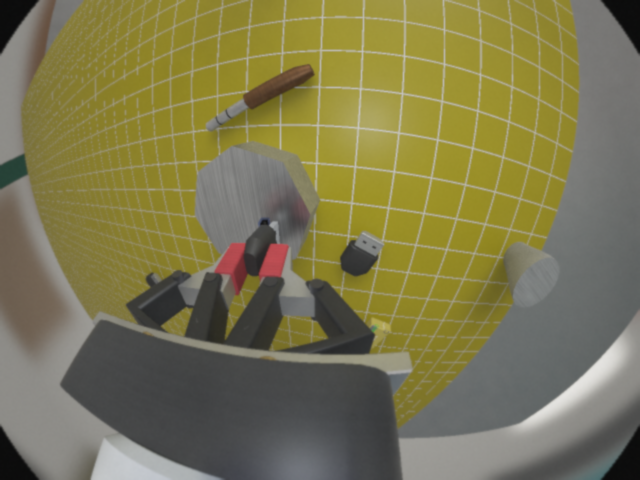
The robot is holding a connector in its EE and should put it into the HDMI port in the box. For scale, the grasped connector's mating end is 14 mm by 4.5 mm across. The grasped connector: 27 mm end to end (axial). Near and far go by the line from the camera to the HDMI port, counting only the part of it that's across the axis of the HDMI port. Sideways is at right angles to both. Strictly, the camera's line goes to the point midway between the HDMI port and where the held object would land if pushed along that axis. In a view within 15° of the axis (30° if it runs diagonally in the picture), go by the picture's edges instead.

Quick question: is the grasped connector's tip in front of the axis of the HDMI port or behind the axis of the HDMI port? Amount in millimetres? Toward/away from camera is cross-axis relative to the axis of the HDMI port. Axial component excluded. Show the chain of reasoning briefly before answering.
Tip at (275, 233), HDMI port at (265, 232)
Gap along the axis ≈ 1.3 mm
Pushed straight in, it lands at (276, 232)
Its miss has a component of 6.4 px toward the viewer
Scale that way ≈ 1.58 px/mm
Offset = 6.4 / 1.58 = 4.1 mm
Answer: in front, 4.1 mm

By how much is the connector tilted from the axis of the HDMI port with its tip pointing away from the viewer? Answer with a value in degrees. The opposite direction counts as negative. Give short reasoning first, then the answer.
If it were straight, the connector would be seen about 36° from end-on
It's seen about 36° from end-on
Its rear end leans 36 - 36 = 0°
Answer: 0
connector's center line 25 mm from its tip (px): (253, 261)
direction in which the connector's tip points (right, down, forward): [0.21, -0.49, 0.85]
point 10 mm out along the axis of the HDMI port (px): (257, 241)
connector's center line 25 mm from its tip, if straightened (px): (253, 261)
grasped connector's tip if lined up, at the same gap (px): (264, 233)
